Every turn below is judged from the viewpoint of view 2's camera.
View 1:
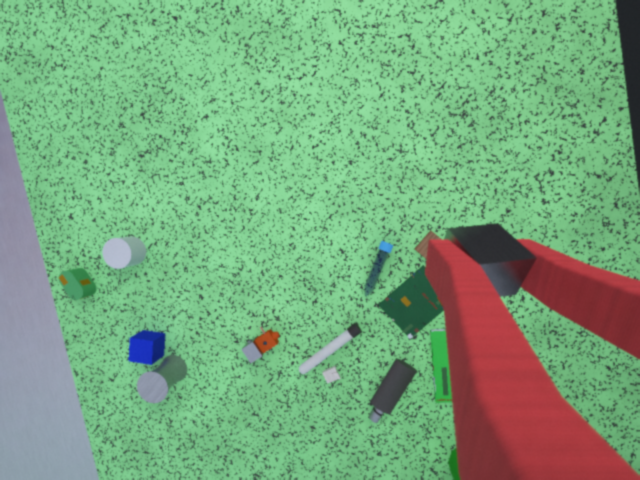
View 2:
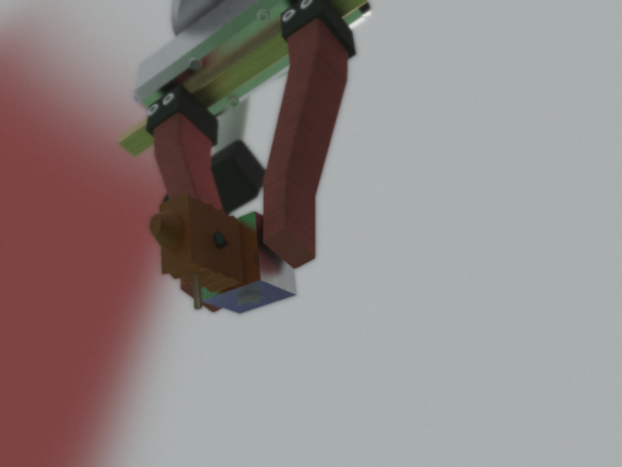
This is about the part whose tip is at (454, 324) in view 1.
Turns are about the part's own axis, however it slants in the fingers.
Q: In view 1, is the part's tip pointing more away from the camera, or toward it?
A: away
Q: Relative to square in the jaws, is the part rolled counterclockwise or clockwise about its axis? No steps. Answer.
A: clockwise
